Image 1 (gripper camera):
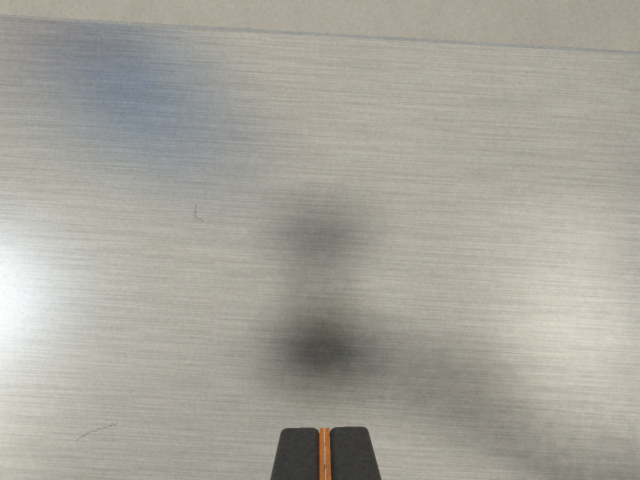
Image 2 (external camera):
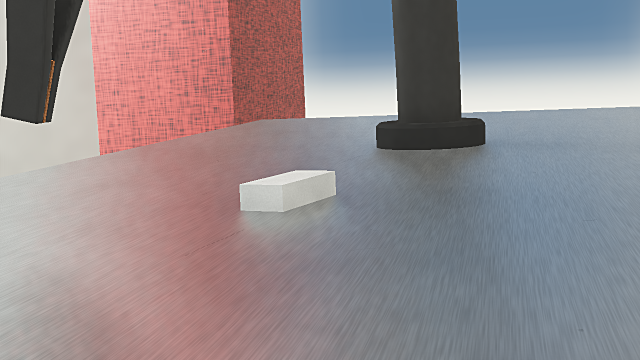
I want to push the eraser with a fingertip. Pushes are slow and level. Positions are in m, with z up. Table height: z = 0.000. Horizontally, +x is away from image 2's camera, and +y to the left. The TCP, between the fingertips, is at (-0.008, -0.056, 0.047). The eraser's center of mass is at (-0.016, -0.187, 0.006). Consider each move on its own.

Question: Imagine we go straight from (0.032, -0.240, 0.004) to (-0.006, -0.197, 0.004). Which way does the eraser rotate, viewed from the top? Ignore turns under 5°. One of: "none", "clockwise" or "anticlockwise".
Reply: none

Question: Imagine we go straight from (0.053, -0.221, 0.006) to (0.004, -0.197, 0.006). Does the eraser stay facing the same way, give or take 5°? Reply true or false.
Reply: true

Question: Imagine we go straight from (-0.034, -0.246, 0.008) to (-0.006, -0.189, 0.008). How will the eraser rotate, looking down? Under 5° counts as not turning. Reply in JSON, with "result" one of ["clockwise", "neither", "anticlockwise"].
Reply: {"result": "anticlockwise"}

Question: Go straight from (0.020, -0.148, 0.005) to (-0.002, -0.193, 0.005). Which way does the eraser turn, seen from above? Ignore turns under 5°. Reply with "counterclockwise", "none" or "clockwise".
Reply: clockwise
